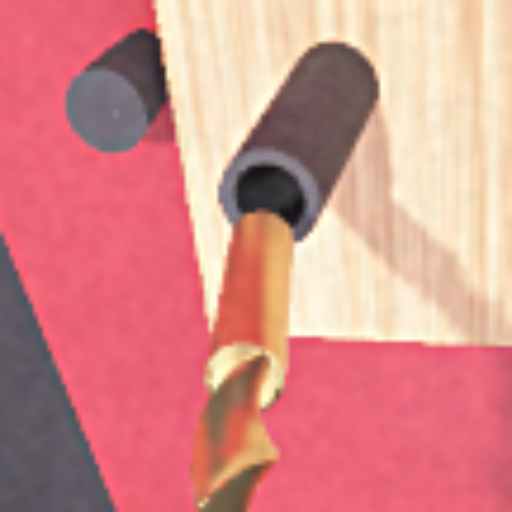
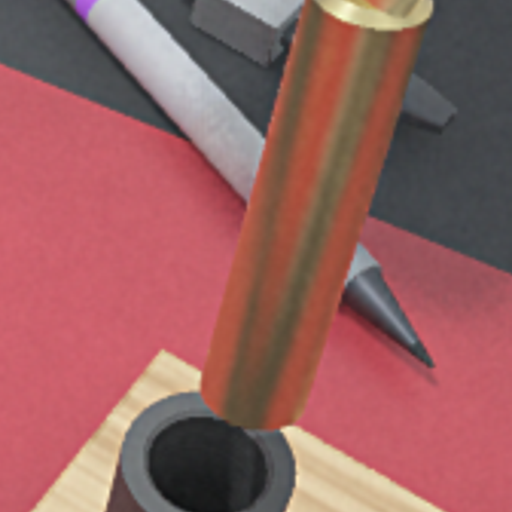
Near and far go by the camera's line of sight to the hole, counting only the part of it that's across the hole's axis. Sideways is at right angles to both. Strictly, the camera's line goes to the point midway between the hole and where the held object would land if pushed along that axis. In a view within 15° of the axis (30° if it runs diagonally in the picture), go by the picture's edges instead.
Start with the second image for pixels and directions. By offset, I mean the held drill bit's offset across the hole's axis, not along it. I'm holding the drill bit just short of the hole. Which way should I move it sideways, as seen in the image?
Left.
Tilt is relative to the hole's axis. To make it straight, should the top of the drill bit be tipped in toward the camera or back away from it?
It should be tipped 14.7 degrees in toward the camera.
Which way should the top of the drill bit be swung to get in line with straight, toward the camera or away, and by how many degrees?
Toward the camera, 14.7°
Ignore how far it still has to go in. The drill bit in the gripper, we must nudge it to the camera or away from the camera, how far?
To the camera, 1.3 mm.
